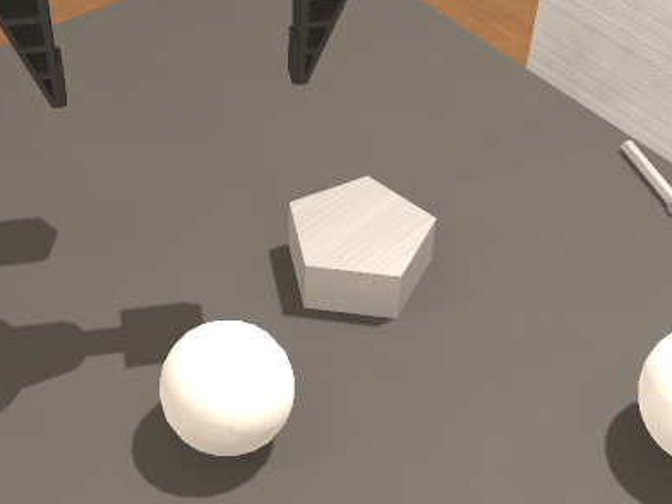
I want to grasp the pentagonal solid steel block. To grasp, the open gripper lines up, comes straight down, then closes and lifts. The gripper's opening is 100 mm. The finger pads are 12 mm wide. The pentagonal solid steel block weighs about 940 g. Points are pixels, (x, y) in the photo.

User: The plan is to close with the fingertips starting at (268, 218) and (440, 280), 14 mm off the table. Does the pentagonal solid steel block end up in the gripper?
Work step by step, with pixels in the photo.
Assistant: Way in: clear.
The fingers overlap it by 17 mm from their tips.
Width at the pads: 73 mm
Once gripped, the pads press on it head-on.
Weight: about 940 g
Center of mass: (358, 247), 3 mm horizontally from the middle of where it's gripped
The pads can hold that.
Answer: Yes.
